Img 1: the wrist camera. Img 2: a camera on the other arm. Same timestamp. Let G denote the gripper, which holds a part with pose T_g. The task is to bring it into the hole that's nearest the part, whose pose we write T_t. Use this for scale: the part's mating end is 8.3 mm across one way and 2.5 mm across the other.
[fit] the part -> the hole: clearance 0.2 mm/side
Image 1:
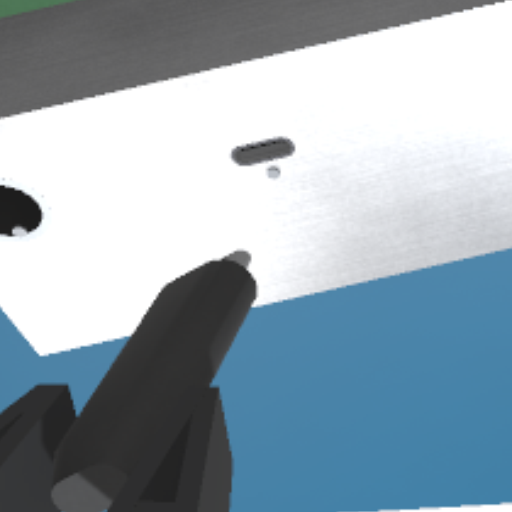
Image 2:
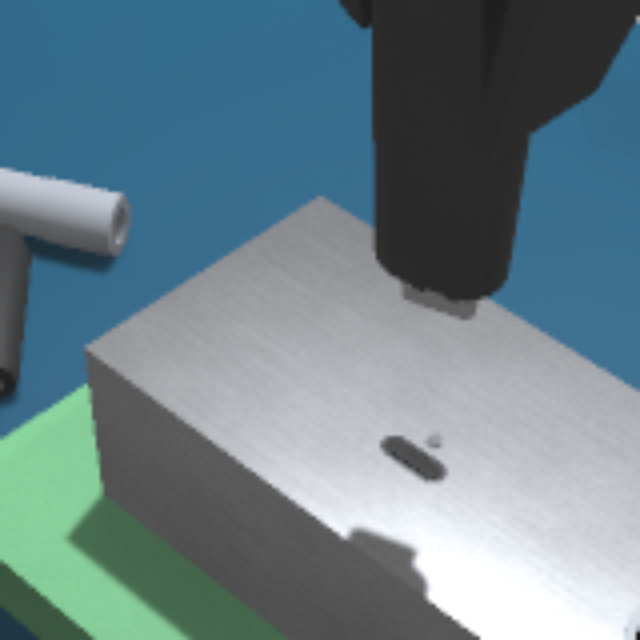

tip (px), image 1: [225, 265]
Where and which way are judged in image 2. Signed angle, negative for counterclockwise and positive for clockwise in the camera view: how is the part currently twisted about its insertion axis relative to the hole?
-18°
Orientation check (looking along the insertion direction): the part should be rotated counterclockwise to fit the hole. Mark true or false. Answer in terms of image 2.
False
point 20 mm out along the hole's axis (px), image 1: [252, 242]
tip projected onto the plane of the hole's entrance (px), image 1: [242, 136]
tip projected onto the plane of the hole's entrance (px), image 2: [407, 480]
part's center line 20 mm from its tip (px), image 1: [175, 349]
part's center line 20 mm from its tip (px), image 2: [447, 170]
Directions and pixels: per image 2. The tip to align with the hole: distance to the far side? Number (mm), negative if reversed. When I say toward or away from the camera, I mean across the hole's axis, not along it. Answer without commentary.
3.9
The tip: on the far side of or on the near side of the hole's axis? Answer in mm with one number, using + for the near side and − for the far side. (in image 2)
3.9
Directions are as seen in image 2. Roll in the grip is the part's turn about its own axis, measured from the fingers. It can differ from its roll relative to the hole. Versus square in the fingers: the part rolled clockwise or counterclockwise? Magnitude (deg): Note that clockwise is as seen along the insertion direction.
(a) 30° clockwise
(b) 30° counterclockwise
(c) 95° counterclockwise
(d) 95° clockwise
b
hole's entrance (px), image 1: [262, 151]
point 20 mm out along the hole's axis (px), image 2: [436, 334]
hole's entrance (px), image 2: [413, 458]
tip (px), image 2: [438, 302]
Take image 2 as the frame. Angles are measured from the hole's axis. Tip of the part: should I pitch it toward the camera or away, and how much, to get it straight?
Toward, 16°
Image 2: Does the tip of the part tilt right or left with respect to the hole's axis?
right
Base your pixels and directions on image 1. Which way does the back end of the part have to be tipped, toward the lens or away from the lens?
Away from the lens
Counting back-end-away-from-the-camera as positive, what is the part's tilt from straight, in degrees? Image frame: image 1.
-12 degrees
